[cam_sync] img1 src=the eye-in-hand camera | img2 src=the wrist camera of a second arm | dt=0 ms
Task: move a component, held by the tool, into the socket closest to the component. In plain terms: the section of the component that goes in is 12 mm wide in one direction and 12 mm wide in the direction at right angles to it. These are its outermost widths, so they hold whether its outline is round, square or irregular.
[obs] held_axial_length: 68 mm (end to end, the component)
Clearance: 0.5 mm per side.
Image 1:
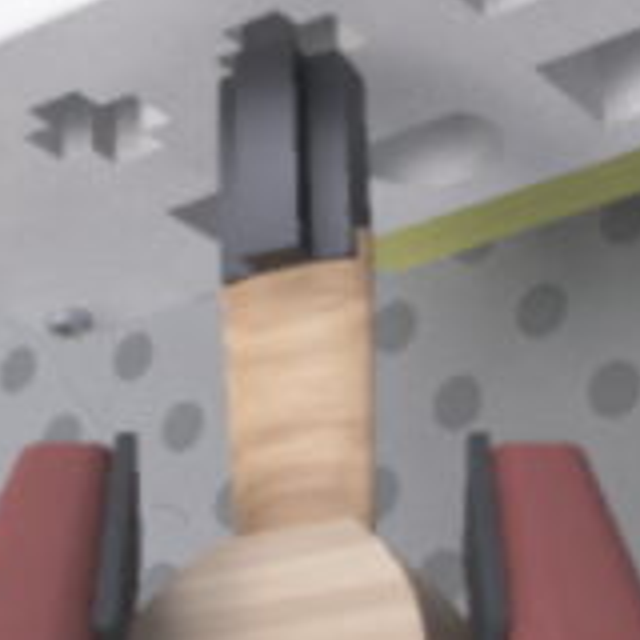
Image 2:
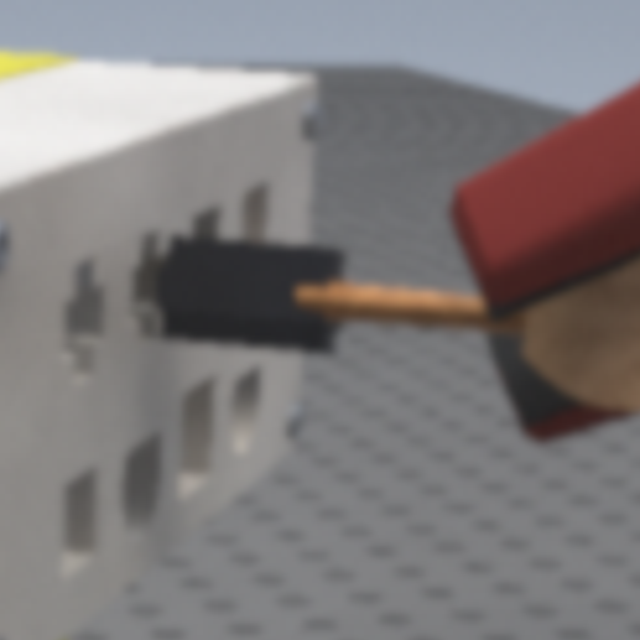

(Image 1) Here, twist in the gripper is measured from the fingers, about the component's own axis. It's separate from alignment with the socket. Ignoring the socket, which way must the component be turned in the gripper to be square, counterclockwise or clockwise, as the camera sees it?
It must be turned clockwise in the gripper.
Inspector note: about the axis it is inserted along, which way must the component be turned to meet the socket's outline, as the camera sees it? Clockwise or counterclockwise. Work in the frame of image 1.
counterclockwise
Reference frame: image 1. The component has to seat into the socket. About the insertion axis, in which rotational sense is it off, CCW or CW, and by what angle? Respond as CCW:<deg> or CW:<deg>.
CW:12
